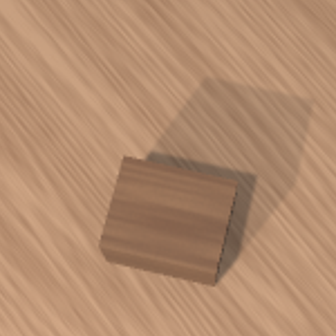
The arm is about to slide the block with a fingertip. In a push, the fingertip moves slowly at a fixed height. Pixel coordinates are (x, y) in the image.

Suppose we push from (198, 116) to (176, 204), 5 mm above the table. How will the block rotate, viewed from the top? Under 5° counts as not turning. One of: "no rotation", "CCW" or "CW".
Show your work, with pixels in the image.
In the image, it goes mostly down.
The center of mass is at (170, 222).
The push's line passes through the center of mass.
Pushing down, through the center of mass, slides it with almost no turn.
Answer: no rotation
